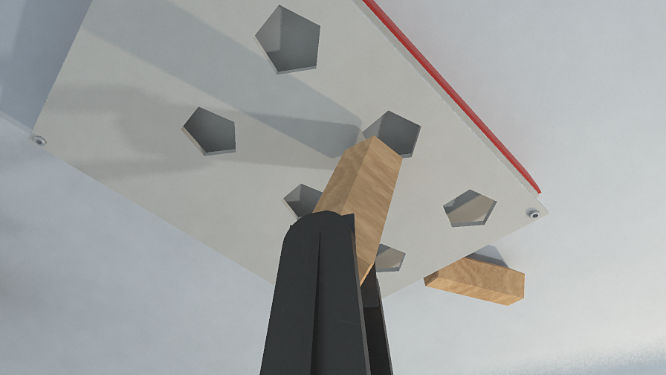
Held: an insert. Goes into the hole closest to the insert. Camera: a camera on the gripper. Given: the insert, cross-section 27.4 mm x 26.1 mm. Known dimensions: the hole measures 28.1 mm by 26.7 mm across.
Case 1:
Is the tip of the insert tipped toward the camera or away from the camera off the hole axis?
Away
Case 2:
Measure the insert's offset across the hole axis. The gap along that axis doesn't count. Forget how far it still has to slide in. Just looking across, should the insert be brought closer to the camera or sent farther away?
closer
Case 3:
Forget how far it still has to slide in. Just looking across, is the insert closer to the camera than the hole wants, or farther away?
farther away
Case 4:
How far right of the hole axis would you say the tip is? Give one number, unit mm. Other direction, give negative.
-9
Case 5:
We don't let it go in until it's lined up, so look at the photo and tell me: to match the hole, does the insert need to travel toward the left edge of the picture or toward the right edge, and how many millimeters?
Toward the right edge, 9 mm
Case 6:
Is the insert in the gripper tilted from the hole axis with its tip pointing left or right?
Right
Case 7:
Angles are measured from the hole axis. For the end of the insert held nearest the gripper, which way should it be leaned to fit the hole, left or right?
right
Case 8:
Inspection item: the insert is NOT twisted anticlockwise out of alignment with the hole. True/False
True
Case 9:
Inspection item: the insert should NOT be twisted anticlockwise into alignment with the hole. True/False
False
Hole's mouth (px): (391, 138)
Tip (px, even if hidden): (373, 161)
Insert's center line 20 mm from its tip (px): (363, 185)
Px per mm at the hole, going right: 2.2
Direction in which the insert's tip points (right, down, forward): [0.28, -0.58, 0.76]
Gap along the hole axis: 7 mm
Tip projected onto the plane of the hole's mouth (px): (373, 153)
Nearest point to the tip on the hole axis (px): (391, 146)
